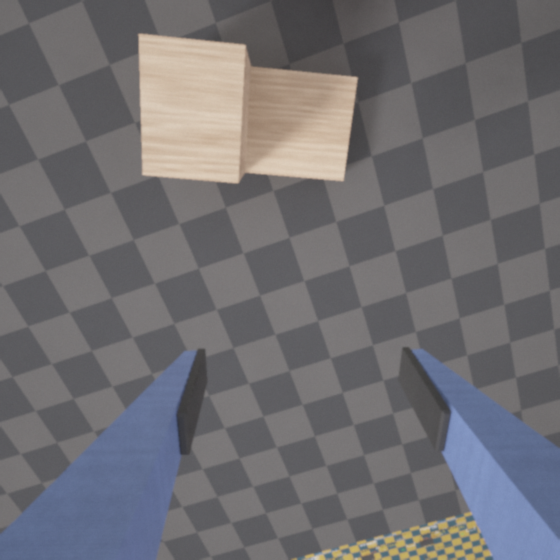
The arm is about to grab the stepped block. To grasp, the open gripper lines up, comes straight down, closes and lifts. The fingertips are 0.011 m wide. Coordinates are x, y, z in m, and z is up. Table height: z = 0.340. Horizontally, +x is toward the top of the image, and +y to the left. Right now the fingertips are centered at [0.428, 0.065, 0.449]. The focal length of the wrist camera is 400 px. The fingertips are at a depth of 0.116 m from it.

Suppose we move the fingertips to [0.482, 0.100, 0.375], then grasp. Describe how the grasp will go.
It's held firmly, and lifts cleanly.

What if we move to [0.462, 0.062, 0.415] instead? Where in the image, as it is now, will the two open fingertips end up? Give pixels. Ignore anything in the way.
[222, 222] and [387, 222]

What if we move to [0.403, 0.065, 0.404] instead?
[227, 359] and [361, 358]

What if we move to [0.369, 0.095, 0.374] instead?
[175, 387] and [285, 386]

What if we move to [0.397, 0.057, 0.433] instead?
[241, 415] and [399, 414]

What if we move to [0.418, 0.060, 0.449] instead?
[224, 394] and [411, 393]

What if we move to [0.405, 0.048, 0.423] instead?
[266, 381] and [416, 380]
